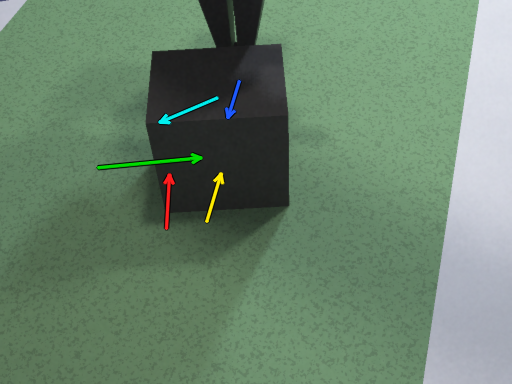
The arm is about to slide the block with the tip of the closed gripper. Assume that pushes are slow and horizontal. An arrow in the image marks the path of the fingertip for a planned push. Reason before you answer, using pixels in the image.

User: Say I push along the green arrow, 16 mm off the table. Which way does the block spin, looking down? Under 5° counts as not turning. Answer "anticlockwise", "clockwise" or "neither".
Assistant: Center of mass: (222, 130)
Path: (98, 167) to (200, 157)
The line of the push goes through the center of mass.
That leaves almost no lever to turn it.
Answer: neither
